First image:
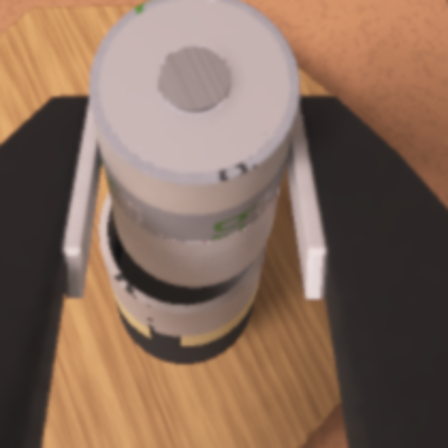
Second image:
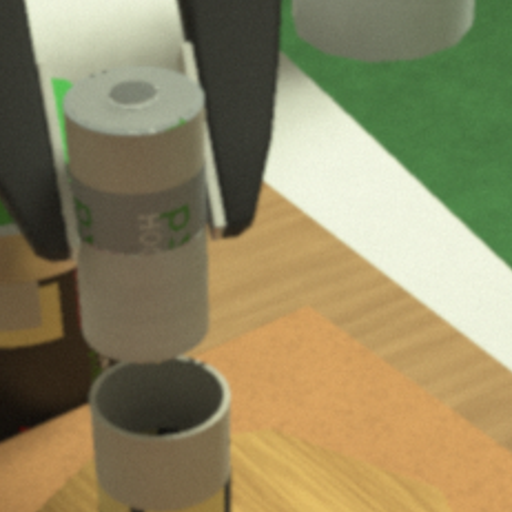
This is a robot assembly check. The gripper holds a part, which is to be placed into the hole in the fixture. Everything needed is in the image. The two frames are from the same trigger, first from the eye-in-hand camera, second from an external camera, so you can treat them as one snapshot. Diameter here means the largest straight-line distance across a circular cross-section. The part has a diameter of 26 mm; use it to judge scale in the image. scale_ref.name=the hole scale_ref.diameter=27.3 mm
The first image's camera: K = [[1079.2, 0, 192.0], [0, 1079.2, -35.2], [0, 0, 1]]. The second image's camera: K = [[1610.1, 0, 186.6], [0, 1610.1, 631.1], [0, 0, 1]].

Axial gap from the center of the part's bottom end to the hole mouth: 16.8 mm
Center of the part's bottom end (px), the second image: x=146, y=326

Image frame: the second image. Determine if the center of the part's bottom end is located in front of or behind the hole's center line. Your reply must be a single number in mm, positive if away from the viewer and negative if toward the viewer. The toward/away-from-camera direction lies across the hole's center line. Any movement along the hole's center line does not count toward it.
1.2

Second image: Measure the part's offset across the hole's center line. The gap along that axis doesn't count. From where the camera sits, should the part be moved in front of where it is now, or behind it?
in front

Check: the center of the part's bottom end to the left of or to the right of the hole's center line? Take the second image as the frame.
Left

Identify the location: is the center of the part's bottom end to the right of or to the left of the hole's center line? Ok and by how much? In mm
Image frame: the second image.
2.0 mm left
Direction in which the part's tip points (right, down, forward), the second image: [0.03, 0.70, 0.71]
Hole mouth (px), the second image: x=159, y=395
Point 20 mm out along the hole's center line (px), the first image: x=182, y=190
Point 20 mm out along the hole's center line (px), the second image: x=155, y=316
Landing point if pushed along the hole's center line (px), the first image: x=193, y=235
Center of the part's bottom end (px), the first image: x=194, y=206
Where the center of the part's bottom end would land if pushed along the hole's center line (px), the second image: x=149, y=392
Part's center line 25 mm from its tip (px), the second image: x=140, y=219
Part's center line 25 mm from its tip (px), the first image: x=194, y=152
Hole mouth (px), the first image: x=183, y=226

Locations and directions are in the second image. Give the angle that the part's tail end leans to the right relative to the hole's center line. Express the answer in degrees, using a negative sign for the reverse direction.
0
